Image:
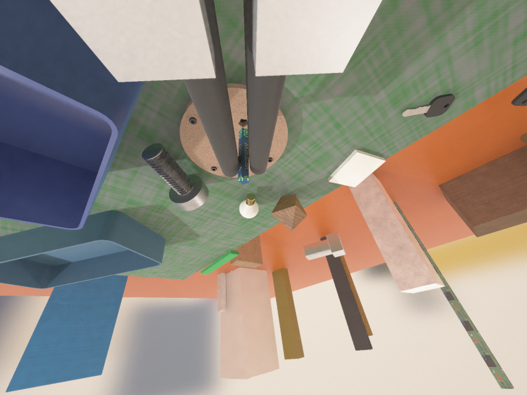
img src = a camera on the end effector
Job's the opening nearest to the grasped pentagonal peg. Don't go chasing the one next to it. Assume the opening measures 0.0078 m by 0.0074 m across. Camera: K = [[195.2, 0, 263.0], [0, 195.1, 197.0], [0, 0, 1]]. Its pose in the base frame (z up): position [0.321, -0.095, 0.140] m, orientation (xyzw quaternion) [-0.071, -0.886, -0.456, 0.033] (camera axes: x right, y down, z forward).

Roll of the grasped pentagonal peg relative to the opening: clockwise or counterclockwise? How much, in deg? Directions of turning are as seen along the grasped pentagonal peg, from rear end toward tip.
Hard to tell from this view: probably between 17° clockwise and 13° counterclockwise. A closer look or another angle would help.
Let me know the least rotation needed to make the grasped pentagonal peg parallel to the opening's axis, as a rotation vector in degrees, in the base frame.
[1, -4, 0]
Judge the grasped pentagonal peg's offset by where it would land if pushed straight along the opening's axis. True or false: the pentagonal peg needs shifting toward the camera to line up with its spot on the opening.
False
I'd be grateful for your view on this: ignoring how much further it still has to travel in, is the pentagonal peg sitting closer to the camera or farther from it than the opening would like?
closer
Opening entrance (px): (243, 123)
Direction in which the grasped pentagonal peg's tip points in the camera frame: [-0.06, -0.83, 0.56]
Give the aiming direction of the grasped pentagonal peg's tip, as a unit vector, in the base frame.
[-0.07, -0.02, -1.00]
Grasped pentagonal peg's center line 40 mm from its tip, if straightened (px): (247, 168)
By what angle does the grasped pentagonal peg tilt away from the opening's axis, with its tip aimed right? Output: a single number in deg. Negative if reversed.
4
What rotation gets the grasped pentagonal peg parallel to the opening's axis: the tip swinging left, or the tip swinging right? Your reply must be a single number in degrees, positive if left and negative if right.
4
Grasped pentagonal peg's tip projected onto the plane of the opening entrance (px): (242, 119)
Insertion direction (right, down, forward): [-0.12, -0.80, 0.58]
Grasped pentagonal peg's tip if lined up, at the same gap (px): (244, 134)
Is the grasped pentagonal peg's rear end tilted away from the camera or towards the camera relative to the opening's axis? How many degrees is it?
Away, 2°
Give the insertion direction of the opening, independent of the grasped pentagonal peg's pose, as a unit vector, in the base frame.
[0.00, 0.00, -1.00]
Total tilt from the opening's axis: 4°
